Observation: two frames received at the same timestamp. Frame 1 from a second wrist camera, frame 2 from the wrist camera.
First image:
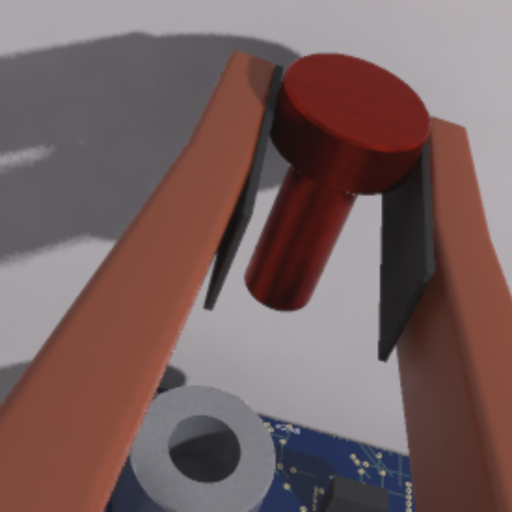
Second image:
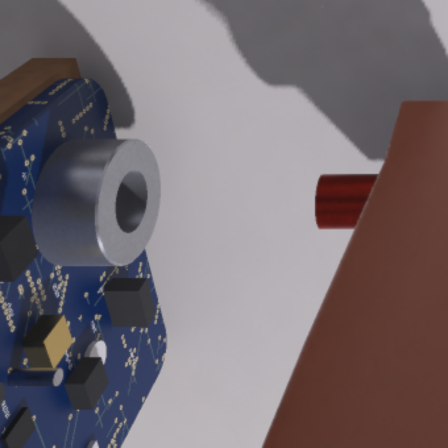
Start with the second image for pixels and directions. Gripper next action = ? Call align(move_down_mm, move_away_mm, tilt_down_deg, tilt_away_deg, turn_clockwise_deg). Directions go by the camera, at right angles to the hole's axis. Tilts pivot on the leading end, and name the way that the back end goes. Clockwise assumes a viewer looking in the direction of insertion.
align(-0.1, 0.0, 0, 0, 0)
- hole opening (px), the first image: (204, 448)
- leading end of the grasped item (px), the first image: (278, 283)
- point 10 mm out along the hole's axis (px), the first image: (221, 410)
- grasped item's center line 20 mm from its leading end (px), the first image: (319, 190)
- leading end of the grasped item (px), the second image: (321, 201)
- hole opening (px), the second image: (132, 201)
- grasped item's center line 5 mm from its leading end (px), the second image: (344, 201)
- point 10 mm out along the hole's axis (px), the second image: (178, 201)
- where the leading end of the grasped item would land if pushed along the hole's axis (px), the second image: (131, 201)
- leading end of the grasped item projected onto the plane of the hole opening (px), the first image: (204, 448)

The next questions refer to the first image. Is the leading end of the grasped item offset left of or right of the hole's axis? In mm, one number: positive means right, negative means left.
0.1
